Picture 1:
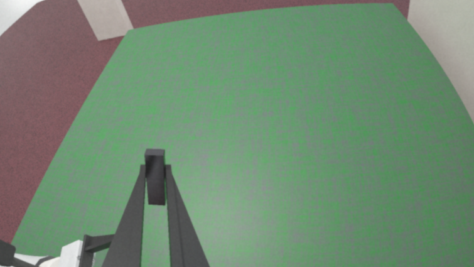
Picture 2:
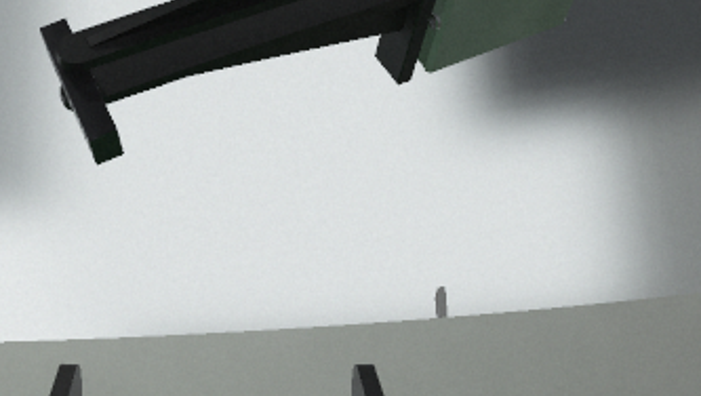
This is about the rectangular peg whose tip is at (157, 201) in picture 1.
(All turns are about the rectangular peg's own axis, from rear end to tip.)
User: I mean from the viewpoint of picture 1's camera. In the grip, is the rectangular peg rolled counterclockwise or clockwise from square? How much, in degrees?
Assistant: Clockwise, 9°
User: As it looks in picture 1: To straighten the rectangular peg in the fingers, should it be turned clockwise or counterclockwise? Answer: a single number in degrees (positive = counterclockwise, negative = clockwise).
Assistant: 9
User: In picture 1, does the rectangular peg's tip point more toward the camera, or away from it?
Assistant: Away
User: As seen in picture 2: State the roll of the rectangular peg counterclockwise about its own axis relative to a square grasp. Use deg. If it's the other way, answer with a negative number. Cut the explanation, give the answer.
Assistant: 9
